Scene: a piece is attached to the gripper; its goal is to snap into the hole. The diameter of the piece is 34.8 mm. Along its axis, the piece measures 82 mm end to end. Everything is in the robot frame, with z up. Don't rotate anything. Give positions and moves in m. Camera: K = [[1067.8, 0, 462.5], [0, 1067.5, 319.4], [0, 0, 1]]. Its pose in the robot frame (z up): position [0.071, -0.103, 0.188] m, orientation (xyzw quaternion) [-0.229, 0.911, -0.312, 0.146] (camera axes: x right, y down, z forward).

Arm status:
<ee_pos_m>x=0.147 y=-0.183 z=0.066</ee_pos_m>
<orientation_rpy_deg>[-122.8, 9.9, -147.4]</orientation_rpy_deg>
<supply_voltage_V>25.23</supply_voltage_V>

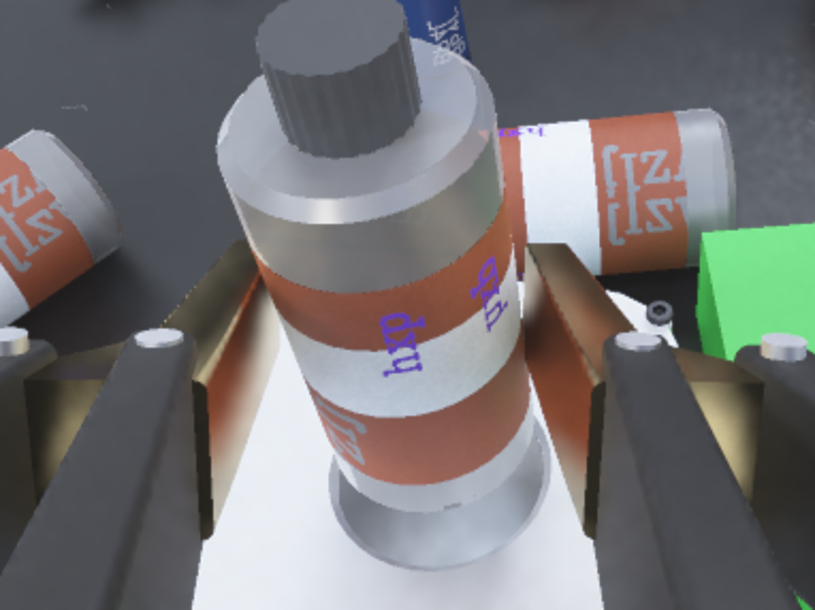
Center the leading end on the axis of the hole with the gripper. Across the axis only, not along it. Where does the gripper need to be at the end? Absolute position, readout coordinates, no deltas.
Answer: x=0.147 y=-0.182 z=0.066
